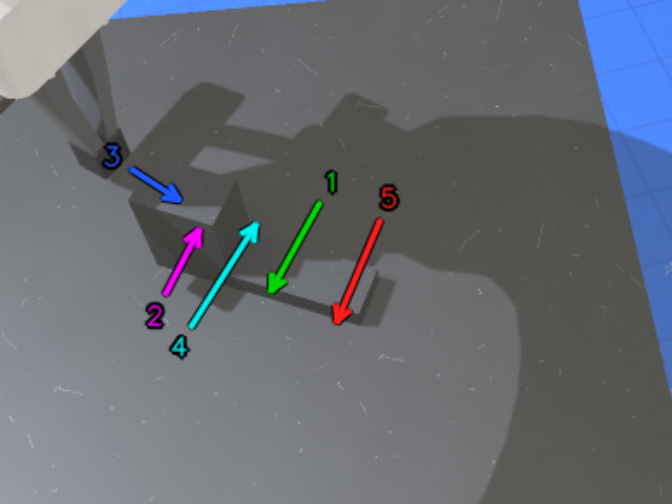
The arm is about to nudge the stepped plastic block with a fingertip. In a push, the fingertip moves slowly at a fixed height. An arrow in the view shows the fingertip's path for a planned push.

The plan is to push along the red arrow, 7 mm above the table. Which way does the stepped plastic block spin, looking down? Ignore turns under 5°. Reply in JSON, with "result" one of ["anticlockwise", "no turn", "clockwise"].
{"result": "clockwise"}
